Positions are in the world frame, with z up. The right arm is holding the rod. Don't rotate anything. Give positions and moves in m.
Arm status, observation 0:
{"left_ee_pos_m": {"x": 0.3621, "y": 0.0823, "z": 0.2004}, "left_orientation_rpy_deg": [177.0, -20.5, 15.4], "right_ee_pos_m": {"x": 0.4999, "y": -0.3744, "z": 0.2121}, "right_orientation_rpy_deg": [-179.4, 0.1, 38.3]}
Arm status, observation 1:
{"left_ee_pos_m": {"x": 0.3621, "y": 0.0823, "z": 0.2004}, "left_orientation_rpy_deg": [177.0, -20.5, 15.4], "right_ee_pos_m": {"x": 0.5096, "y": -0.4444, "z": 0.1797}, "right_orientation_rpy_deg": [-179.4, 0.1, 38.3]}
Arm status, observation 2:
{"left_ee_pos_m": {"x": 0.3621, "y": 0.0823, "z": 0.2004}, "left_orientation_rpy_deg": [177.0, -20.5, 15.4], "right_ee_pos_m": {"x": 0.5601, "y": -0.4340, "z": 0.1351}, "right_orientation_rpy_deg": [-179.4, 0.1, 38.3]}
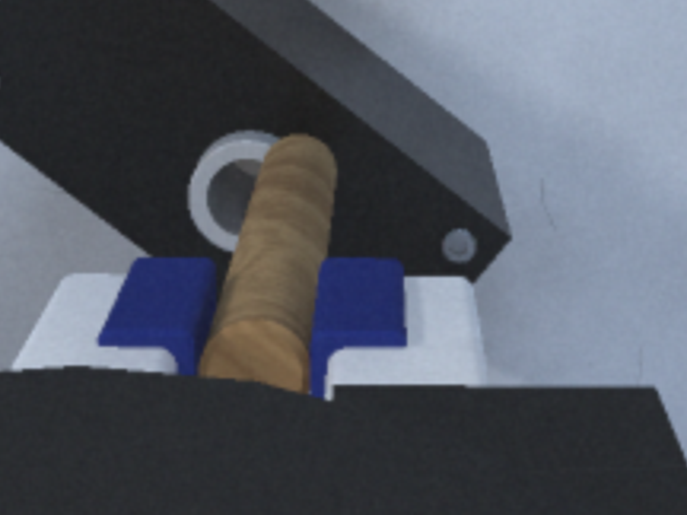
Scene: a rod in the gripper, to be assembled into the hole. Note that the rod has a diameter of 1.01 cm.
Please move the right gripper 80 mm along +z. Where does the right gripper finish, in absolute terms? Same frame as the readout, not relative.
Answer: {"x": 0.5601, "y": -0.4340, "z": 0.2151}
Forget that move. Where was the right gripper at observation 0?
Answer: {"x": 0.4999, "y": -0.3744, "z": 0.2121}
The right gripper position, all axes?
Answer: {"x": 0.5601, "y": -0.4340, "z": 0.1351}
